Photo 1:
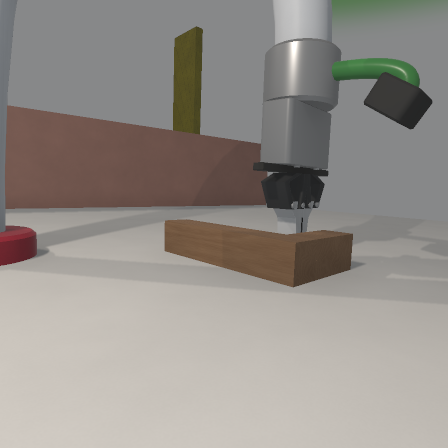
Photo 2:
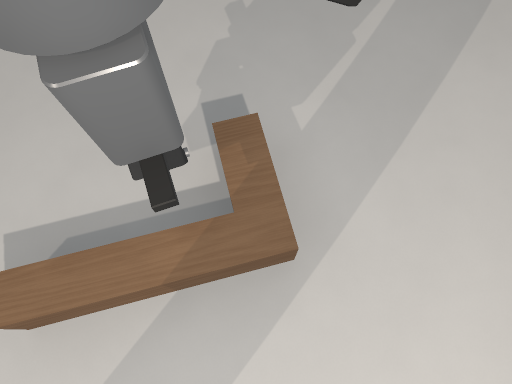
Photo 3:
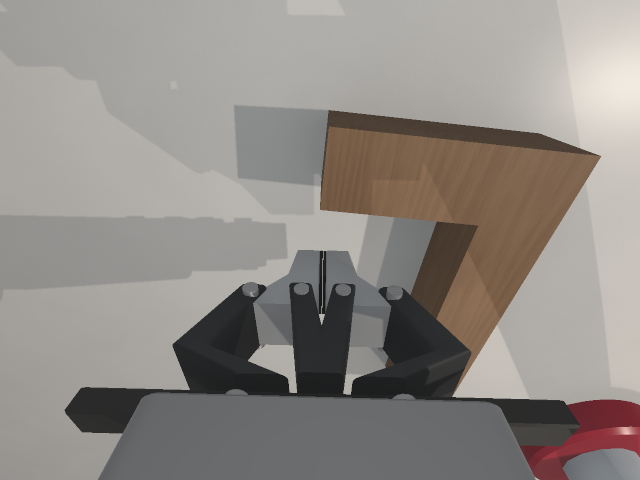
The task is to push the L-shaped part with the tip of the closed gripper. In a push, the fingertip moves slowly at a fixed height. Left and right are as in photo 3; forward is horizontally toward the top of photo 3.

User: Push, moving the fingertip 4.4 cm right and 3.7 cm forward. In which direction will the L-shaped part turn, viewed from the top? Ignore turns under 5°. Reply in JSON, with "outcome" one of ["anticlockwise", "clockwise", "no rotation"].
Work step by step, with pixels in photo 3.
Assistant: The push goes from (322, 270) to (463, 179).
In photo 3, it goes mostly right.
The center of mass is at (441, 271). Projected to the push's height, it's at (448, 285).
The push's line passes above the center of mass.
Pushing right, above the center of mass, turns it clockwise.
Answer: {"outcome": "clockwise"}

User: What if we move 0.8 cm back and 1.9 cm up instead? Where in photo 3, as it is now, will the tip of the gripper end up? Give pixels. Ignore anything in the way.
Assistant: (321, 321)

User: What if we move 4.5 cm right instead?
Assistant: (440, 271)

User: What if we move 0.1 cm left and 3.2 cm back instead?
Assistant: (320, 327)
